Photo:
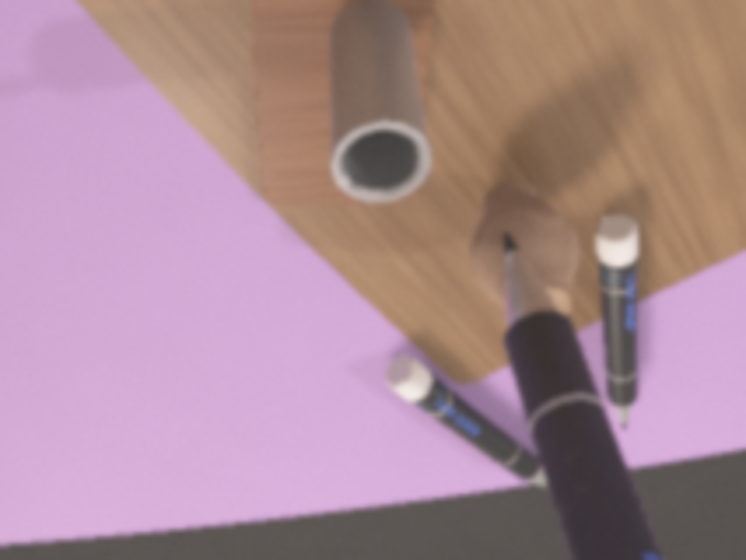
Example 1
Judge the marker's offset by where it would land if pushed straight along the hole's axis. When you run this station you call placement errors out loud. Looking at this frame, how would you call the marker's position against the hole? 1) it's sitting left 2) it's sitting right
2
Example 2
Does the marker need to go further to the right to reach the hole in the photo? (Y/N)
N
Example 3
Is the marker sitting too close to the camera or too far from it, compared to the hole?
Too far
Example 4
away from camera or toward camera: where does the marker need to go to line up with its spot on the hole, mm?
toward camera, 10 mm
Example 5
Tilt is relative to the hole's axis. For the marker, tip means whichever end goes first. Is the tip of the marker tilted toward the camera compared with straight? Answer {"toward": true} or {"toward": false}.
{"toward": false}
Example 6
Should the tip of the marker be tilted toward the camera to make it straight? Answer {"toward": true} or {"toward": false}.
{"toward": true}
